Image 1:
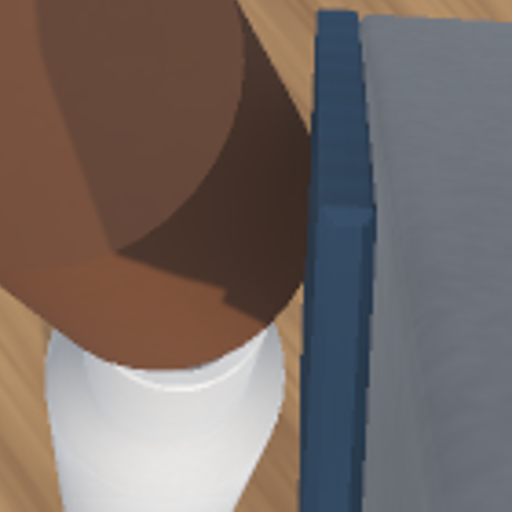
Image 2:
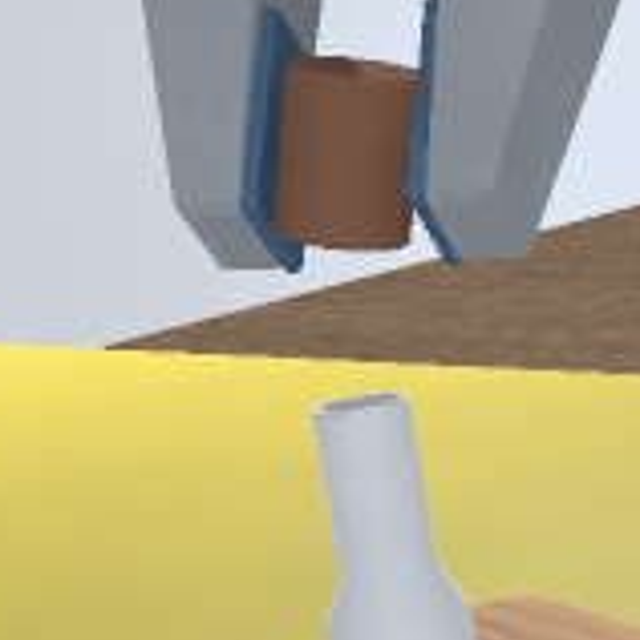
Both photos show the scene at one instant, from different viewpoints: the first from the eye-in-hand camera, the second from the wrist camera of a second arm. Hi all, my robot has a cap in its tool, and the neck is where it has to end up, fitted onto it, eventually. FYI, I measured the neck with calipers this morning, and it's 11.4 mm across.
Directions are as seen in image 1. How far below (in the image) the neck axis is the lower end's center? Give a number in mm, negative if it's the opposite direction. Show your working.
Lower end at (169,205), neck at (178,287)
Gap along the axis ≈ 19.3 mm
Pushed straight on, it lands at (159,292)
Its miss has a component of 5.5 px down in the image
Scale that way ≈ 17.84 px/mm
Offset = 5.5 / 17.84 = 0.3 mm
Final answer: 0.3

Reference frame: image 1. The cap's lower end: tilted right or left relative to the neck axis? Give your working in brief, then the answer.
Lower end at (169,205)
10 mm back along its center line: (116,143)
If it were straight, that would be at (176,146)
The difference has a component of 59.9 px left
At about 22.44 px/mm, that's 59.9 / 22.44 = 2.7 mm
Its upper end leans asin(2.7 / 10) = 16° that way, so its lower end points right
Final answer: Right

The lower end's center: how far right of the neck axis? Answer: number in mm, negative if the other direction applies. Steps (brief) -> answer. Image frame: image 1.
Lower end at (169,205), neck at (178,287)
Gap along the axis ≈ 19.3 mm
Pushed straight on, it lands at (159,292)
Its miss has a component of 19.4 px left
Scale that way ≈ 17.15 px/mm
Offset = 19.4 / 17.15 = 1.1 mm
Final answer: -1.1

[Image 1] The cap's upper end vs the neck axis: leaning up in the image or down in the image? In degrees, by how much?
Up, 1 degree
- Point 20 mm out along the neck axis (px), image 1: (193,195)
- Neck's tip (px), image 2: (360,402)
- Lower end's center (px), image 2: (341,237)
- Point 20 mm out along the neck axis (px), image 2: (330,232)
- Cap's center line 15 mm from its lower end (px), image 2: (353,107)
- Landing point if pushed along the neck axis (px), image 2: (370,401)

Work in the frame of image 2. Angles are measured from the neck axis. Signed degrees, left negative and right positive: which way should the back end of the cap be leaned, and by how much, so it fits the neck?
-15°

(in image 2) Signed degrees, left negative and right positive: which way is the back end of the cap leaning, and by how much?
+15°
